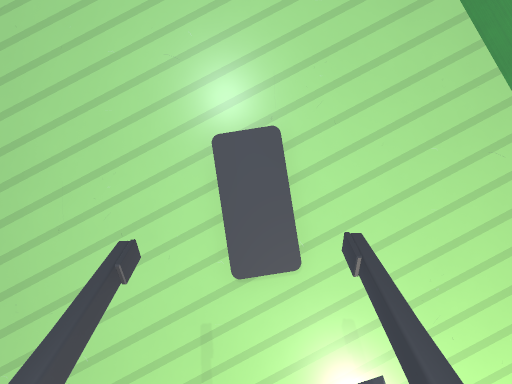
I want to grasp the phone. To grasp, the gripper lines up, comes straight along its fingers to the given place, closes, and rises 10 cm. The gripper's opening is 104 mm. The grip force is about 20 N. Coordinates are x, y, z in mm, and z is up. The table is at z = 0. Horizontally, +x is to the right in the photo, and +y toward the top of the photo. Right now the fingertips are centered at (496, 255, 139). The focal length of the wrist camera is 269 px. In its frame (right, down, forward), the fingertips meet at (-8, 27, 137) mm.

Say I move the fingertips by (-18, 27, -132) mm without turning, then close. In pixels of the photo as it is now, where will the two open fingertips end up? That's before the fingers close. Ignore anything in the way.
(179, 197) and (282, 193)

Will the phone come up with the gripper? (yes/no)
no

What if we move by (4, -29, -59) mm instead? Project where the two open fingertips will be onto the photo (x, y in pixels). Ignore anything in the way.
(179, 273) and (323, 269)

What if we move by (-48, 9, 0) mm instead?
(47, 230) and (249, 223)

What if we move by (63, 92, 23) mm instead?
(262, 44) and (502, 34)

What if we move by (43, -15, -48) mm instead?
(231, 257) and (383, 252)
